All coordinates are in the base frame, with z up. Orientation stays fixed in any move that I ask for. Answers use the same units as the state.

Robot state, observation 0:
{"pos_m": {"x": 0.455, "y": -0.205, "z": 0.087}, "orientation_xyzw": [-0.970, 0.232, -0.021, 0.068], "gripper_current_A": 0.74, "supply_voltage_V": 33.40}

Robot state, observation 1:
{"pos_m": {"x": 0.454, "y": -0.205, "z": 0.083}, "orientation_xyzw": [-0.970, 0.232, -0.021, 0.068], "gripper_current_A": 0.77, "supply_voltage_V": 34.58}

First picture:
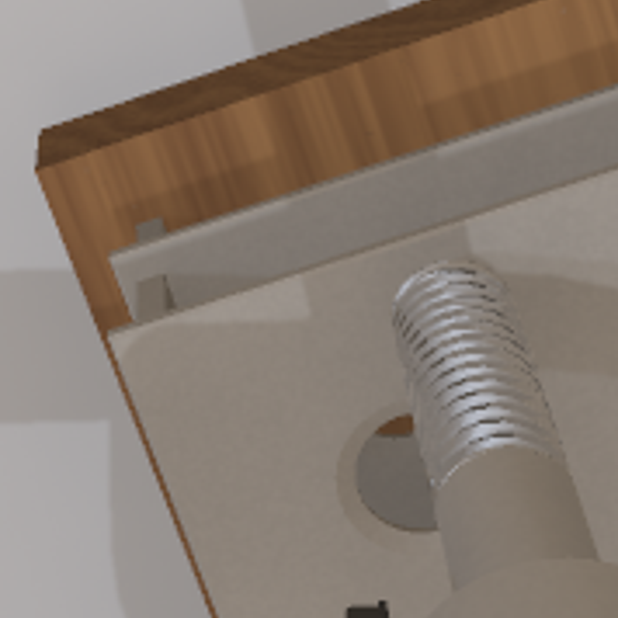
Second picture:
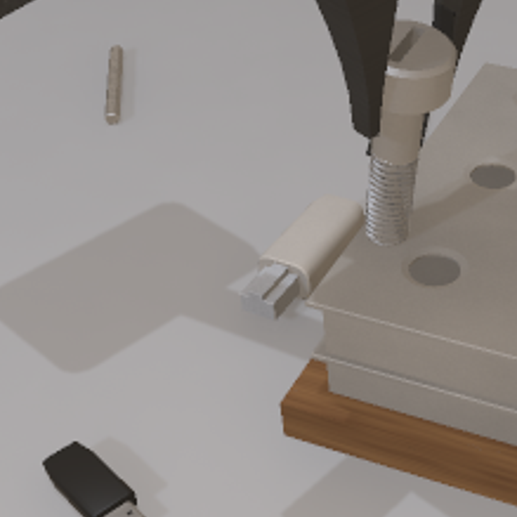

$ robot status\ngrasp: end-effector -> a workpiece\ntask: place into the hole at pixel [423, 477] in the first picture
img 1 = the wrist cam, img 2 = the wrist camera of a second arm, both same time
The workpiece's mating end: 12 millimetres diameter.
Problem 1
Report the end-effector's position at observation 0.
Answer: {"x": 0.455, "y": -0.205, "z": 0.087}

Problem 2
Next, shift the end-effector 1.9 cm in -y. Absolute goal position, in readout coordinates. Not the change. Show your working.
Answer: Now at {"x": 0.454, "y": -0.205, "z": 0.083}
Move by {"x": 0.000, "y": -0.019, "z": 0.000}
x: 0.454 + 0.000 = 0.454
y: -0.205 - 0.019 = -0.224
z: 0.083 + 0.000 = 0.083
Final answer: {"x": 0.454, "y": -0.224, "z": 0.083}
